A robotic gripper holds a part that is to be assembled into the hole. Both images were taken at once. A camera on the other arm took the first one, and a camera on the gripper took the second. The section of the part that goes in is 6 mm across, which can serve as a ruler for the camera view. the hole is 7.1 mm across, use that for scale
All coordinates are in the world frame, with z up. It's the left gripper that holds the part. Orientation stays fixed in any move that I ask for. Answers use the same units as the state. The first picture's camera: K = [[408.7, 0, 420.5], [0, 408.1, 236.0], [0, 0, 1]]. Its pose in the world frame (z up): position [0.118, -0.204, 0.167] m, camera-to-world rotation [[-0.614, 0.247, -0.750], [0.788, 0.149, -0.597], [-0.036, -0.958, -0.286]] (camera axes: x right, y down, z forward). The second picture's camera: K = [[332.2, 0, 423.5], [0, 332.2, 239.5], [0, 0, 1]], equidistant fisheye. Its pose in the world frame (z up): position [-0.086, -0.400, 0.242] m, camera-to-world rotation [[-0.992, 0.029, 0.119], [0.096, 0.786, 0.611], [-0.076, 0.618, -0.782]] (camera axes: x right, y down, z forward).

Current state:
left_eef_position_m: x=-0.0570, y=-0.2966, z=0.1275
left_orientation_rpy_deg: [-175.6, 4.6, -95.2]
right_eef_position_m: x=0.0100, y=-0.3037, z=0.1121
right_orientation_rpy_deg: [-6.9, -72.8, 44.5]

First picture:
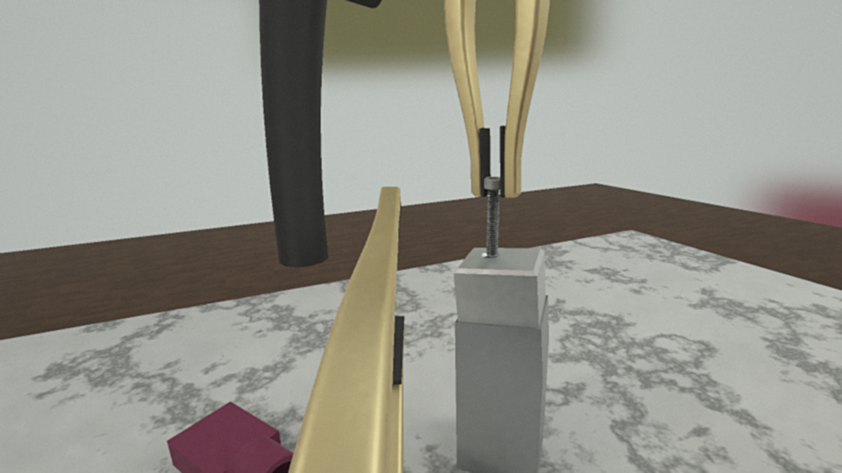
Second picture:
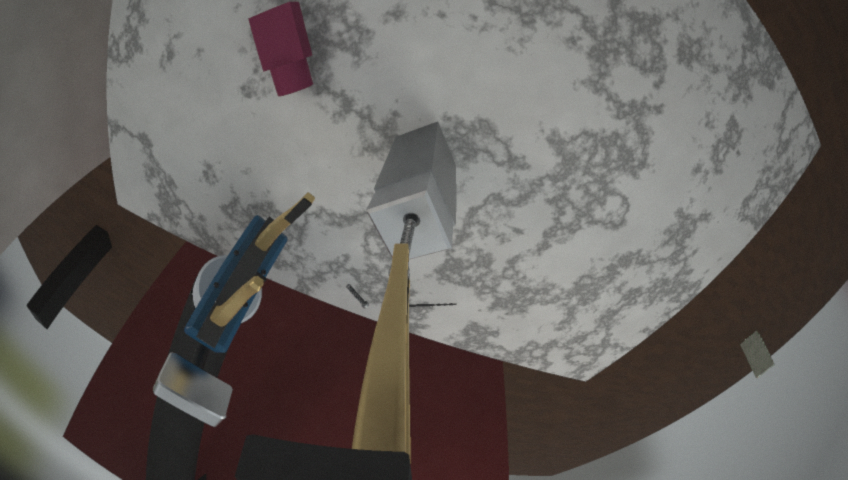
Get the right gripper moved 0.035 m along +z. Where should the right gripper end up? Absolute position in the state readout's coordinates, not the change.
x=0.0100, y=-0.3037, z=0.1471

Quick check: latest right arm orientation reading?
[-6.9, -72.8, 44.5]
